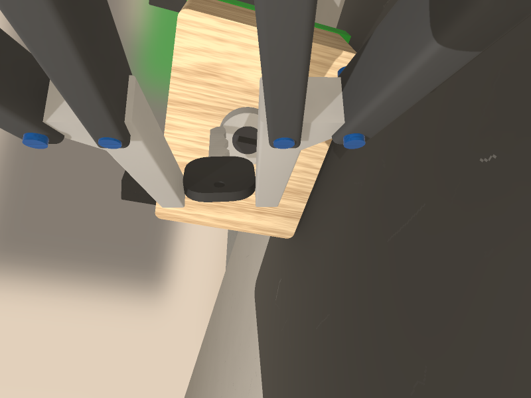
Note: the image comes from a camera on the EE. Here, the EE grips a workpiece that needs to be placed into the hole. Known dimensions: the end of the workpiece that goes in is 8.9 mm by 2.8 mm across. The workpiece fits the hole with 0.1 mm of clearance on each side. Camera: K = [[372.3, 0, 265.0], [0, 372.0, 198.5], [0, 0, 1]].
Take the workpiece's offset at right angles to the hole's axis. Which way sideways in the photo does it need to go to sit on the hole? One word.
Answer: right

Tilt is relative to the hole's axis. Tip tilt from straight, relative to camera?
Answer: 2° away from the camera.

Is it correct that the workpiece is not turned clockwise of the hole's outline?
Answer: Yes

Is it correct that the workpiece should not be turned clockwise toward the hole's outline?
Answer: No

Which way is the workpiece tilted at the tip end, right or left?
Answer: Left

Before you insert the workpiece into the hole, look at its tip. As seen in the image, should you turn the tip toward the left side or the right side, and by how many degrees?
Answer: The right side, 2 degrees

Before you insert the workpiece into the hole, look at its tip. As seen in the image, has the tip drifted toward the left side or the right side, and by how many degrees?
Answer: The left side, 2 degrees

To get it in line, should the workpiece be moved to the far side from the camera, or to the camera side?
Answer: To the far side from the camera, 6.2 mm.

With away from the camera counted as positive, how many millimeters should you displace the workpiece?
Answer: 6.2 mm

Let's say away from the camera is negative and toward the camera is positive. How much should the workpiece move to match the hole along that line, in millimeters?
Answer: -6.2 mm
